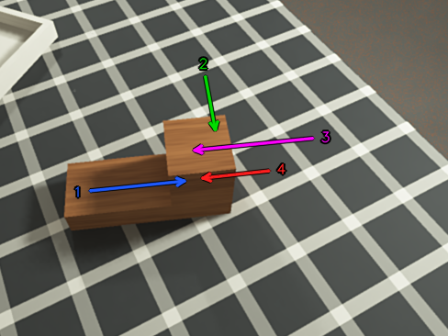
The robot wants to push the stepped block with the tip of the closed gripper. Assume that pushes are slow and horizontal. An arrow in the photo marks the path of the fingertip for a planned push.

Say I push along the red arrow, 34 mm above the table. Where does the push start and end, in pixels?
From (268, 170) to (203, 178)

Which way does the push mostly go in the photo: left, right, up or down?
left

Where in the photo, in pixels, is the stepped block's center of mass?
(167, 177)

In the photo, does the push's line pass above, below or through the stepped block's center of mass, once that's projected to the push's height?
Below it

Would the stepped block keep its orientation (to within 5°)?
No.
